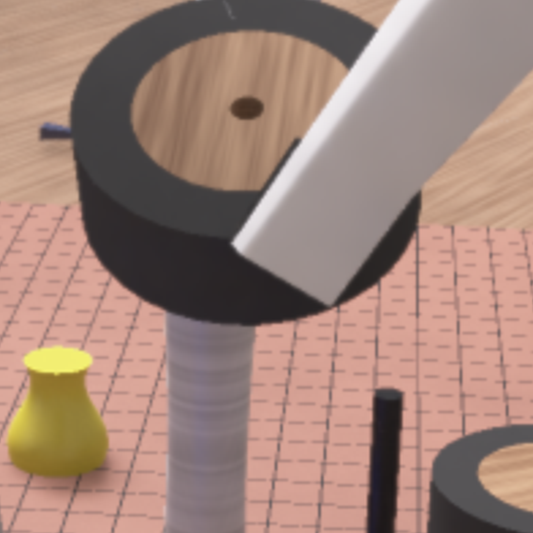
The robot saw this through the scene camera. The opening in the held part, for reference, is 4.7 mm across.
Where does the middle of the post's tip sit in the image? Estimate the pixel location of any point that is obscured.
(388, 393)

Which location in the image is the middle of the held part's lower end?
(250, 200)

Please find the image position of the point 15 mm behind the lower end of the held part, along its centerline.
(247, 125)

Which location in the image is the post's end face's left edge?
(373, 392)

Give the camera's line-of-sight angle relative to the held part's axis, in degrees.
44°

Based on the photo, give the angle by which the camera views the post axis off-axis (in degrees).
67°

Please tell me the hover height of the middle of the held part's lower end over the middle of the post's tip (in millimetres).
27.2 mm

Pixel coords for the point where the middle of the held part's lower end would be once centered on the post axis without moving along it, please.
(399, 217)

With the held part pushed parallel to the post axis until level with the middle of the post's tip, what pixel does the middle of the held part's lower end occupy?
(245, 374)

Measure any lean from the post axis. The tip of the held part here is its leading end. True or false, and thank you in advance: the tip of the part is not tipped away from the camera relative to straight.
False

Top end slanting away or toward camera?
toward

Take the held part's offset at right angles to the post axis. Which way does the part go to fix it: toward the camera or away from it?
Toward the camera, 4.5 mm.

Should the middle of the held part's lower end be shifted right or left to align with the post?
right

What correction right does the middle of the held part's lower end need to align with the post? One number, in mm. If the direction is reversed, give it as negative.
21.3

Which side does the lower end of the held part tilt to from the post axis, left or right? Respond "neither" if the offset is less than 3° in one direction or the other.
neither
